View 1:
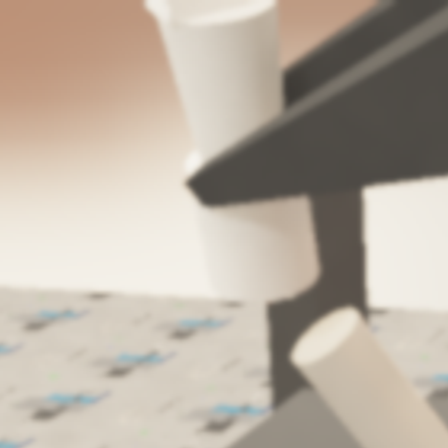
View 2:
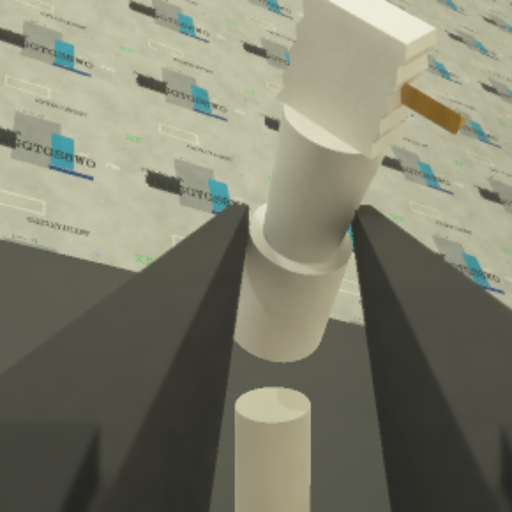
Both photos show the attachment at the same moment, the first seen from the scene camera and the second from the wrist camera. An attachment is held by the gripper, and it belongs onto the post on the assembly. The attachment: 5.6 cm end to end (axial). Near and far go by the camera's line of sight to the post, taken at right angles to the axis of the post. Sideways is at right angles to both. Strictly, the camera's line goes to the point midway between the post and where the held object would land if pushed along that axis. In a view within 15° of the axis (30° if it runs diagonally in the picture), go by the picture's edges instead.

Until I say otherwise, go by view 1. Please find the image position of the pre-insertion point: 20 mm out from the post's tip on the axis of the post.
(238, 226)
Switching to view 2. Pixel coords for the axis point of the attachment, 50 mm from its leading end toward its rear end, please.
(361, 46)
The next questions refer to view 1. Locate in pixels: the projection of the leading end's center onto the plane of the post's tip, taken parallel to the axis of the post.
(312, 340)
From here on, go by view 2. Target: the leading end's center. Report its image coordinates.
(273, 322)
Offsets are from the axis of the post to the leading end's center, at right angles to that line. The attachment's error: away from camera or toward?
Away from the camera.
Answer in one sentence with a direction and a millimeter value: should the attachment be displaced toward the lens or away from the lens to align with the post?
It should be displaced 2.6 mm toward the lens.
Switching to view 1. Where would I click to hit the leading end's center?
(264, 278)
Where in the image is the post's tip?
(325, 336)
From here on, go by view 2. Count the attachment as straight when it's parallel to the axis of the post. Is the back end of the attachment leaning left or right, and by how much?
Right, 13°
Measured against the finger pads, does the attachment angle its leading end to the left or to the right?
Left
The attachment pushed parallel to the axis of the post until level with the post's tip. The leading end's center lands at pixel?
(273, 396)
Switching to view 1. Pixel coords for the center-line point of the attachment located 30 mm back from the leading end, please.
(227, 67)
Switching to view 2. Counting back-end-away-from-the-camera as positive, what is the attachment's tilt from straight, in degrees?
-25 degrees
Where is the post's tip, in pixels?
(272, 404)
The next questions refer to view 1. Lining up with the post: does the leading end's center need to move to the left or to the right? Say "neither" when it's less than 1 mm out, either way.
Right
